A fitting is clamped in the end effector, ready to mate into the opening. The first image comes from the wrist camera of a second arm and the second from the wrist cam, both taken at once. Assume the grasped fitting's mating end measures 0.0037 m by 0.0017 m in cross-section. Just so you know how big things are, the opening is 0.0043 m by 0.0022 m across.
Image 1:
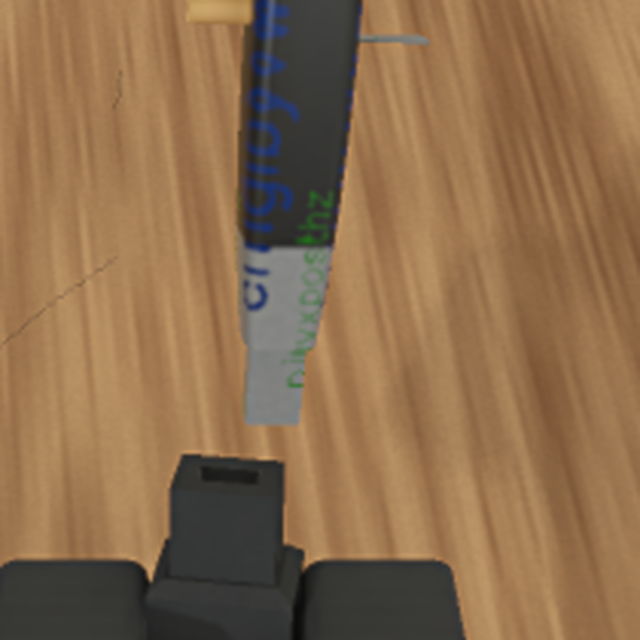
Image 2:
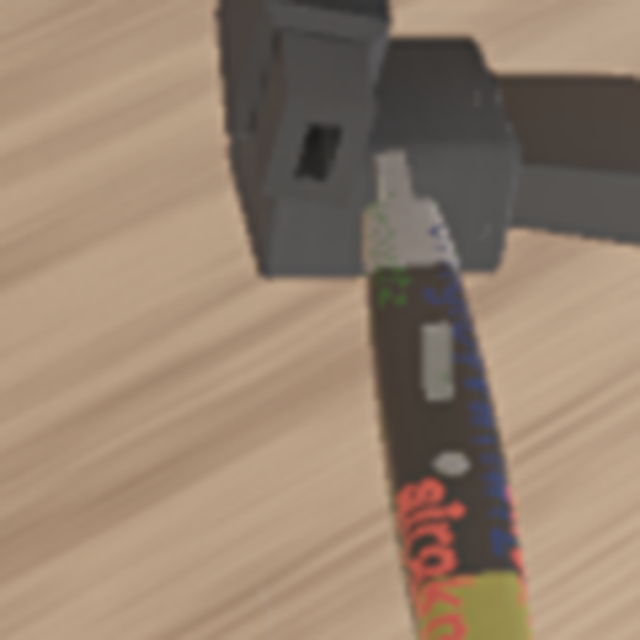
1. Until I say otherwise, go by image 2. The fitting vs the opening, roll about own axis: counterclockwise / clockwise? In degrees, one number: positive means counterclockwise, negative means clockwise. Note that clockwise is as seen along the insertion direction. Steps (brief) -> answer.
Across its tip, its midline runs from (377, 178) to (404, 176)
Matched to the opening, that would run from (377, 175) to (404, 180)
So it's rolled about 17° counterclockwise
Final answer: +17
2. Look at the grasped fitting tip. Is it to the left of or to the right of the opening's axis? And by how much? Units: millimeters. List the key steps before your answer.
Tip at (390, 177), opening at (318, 152)
Gap along the axis ≈ 6.2 mm
Pushed straight in, it lands at (381, 119)
Its miss has a component of 67.6 px right
Scale that way ≈ 16.13 px/mm
Offset = 67.6 / 16.13 = 4.2 mm
Final answer: 4.2 mm right
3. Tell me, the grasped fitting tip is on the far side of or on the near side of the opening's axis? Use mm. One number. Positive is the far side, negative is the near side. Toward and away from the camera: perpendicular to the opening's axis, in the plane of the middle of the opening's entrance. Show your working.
Image 2: tip at (390, 177), opening at (318, 152)
Image 1: tip at (270, 419), opening at (228, 475)
Let g be the gap along the axis, d the offset away from image 2's camera, and s the offset to the right in image 2
s ≈ 4.2 mm
In image 2 it looks 2.0 mm out along the axis: 0.58 g + 0.82 d - 0.02 s = 2.0
In image 1 it looks 3.8 mm out along the axis: 0.89 g - 0.11 d - 0.45 s = 3.8
Solving: g = 6.2 mm, d = -1.8 mm
Final answer: -1.8
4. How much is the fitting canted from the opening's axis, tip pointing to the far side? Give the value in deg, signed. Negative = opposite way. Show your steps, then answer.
If it were straight, the fitting would be seen about 36° from end-on
It's seen about 34° from end-on
Its back end leans 36 - 34 = 2° to the near side, so its tip points to the far side
Final answer: +2
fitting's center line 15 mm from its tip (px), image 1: (286, 210)
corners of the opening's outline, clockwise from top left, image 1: (201, 465), (259, 470), (255, 484), (196, 479)
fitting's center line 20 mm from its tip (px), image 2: (427, 376)
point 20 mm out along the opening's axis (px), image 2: (344, 354)
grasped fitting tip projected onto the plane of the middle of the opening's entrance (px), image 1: (268, 500)
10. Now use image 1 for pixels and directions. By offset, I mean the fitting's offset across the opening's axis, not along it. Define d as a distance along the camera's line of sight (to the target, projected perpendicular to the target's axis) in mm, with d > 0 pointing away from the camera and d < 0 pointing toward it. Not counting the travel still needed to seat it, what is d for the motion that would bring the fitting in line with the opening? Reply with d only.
3.6
